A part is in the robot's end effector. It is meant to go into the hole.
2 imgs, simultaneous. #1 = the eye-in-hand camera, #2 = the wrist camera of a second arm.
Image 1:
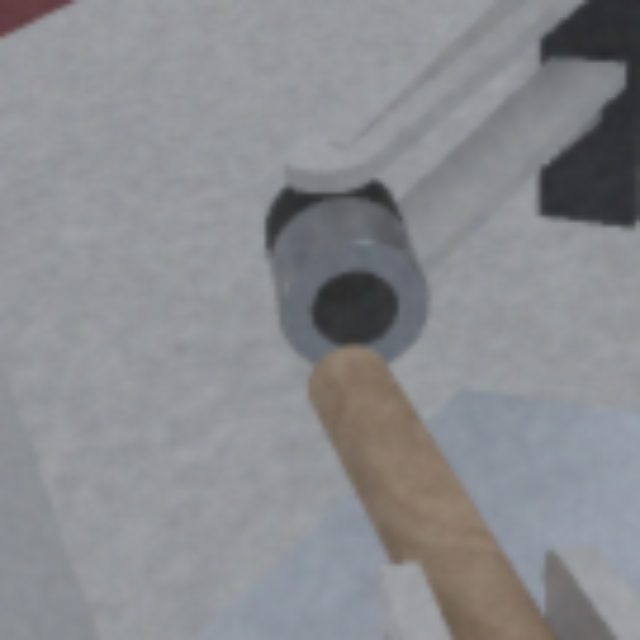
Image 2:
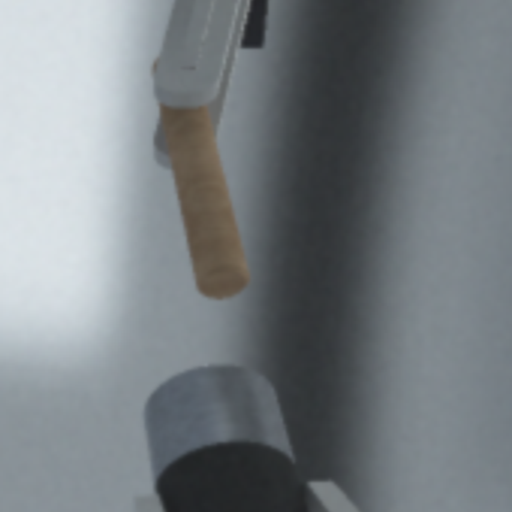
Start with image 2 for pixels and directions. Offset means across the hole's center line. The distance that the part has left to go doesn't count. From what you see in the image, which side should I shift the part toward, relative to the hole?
The left
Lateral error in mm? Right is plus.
6.4 mm
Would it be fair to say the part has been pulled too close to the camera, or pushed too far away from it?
pushed
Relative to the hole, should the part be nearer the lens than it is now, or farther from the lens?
Nearer
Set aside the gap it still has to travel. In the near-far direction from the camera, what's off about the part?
It's too far from the camera.
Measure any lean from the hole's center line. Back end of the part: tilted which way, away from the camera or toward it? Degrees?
Toward the camera, 8.9°
